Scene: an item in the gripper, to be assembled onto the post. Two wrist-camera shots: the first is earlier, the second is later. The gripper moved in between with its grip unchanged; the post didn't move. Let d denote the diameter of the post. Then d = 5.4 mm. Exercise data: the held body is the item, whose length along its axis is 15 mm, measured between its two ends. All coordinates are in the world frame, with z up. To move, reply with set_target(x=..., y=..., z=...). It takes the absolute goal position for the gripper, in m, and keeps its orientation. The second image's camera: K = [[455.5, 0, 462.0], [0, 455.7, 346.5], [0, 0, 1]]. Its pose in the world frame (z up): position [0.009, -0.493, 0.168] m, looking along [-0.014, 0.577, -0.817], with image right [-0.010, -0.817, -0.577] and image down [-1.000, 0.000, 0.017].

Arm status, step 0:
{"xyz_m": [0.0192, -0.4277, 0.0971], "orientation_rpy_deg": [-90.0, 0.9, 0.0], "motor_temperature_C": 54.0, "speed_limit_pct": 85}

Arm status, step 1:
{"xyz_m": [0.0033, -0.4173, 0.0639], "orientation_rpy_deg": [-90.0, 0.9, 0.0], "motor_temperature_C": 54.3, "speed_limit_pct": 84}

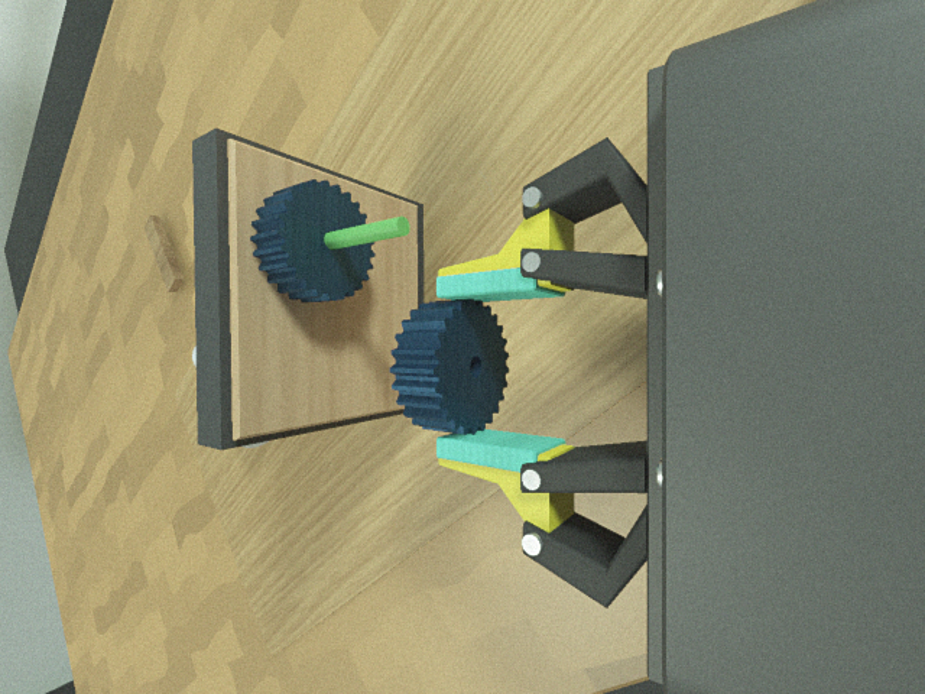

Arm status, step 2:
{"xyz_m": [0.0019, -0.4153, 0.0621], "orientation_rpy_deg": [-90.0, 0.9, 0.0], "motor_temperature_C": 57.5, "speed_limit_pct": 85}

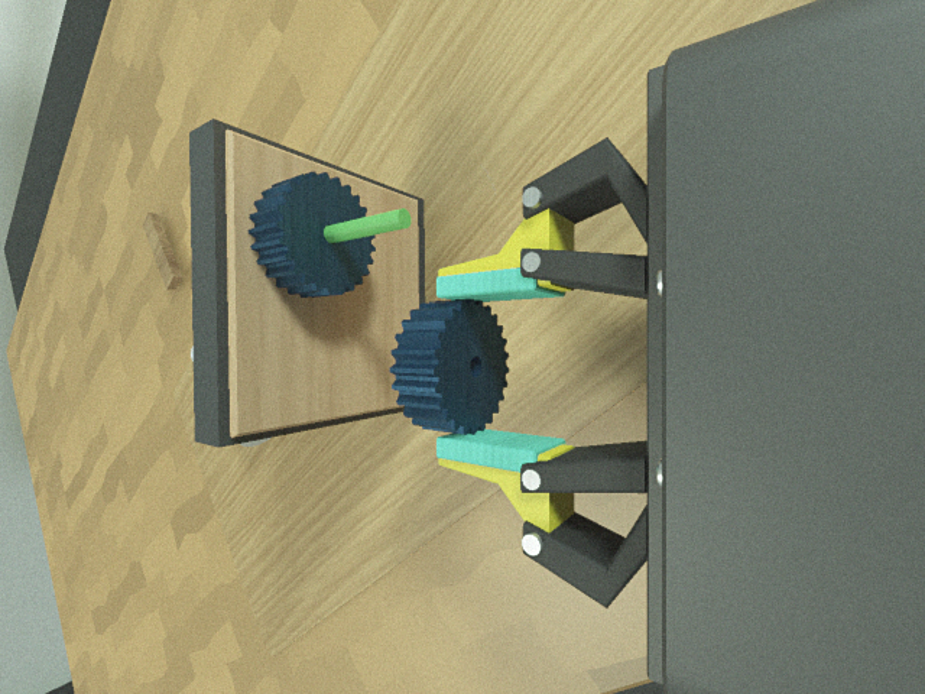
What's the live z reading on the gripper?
0.0621 m
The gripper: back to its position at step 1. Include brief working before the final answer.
Now at [0.0019, -0.4153, 0.0621]
Move by [0.0014, -0.0020, 0.0018]
x: 0.0019 + 0.0014 = 0.0033
y: -0.4153 - 0.0020 = -0.4173
z: 0.0621 + 0.0018 = 0.0639
So: set_target(x=0.0033, y=-0.4173, z=0.0639)
